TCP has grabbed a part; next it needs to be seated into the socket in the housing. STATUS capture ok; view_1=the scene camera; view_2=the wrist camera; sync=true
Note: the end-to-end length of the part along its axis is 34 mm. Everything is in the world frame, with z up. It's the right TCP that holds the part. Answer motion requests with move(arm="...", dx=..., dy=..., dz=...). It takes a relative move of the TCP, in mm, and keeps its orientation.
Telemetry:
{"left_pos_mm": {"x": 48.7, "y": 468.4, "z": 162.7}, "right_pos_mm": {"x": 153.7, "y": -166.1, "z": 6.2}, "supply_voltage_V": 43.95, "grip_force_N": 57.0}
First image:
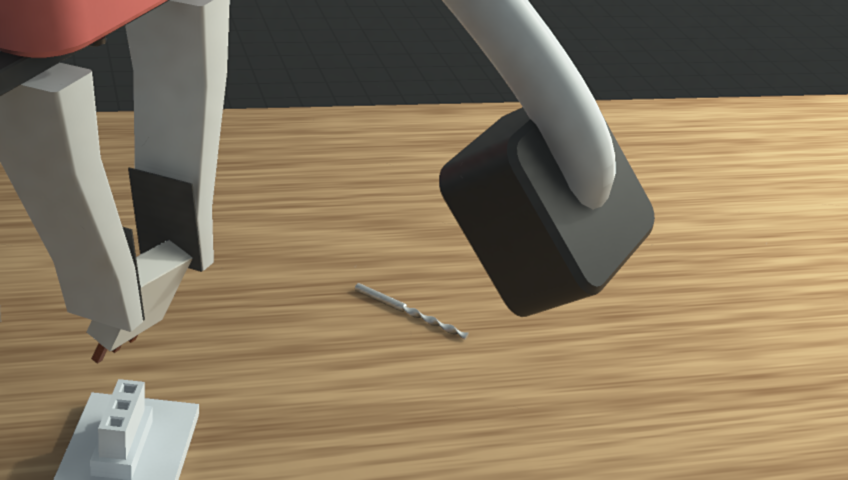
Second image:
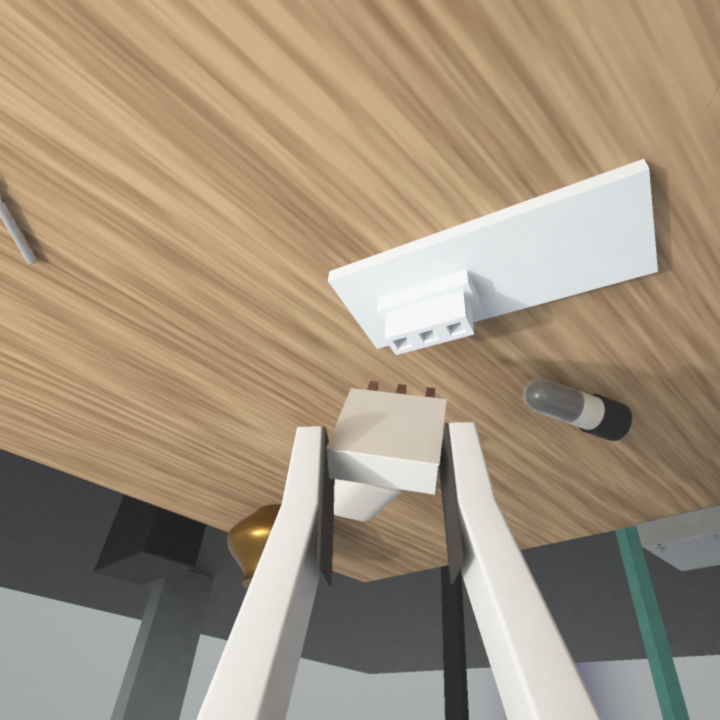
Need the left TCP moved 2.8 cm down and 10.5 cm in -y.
move(arm="left", dx=0.0, dy=-105.0, dz=-28.0)
